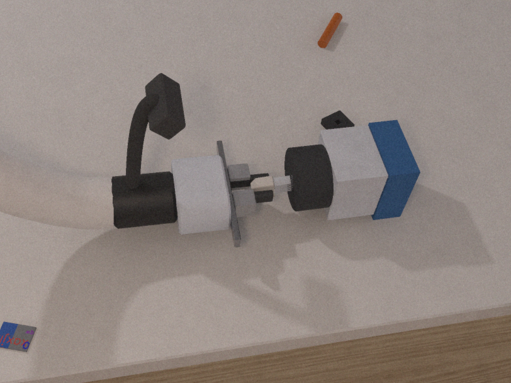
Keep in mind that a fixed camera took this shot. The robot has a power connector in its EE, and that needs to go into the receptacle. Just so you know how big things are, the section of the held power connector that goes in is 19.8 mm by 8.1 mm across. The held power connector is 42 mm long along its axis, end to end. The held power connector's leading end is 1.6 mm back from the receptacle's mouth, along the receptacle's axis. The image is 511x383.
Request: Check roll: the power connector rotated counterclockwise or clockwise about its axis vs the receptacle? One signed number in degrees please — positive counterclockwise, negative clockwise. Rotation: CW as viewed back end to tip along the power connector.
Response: -2

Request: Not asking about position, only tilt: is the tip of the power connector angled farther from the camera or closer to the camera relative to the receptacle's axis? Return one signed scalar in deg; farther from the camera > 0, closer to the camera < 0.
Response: -8
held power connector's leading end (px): (290, 183)
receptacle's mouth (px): (291, 183)
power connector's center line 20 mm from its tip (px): (271, 186)
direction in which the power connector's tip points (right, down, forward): [0.99, -0.15, 0.01]
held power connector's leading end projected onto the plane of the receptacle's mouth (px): (291, 183)
